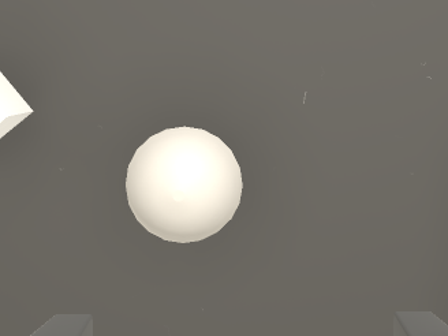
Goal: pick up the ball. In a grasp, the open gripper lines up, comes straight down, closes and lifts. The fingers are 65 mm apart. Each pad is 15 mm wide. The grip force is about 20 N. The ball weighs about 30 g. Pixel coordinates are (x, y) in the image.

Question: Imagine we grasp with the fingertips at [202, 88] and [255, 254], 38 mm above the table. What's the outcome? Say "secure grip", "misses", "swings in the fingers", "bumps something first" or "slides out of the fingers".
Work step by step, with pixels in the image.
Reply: Way in: clear.
The fingers overlap it by 3 mm from their tips.
They meet a corner or a slope.
That's too steep for friction to hold.
Answer: slides out of the fingers
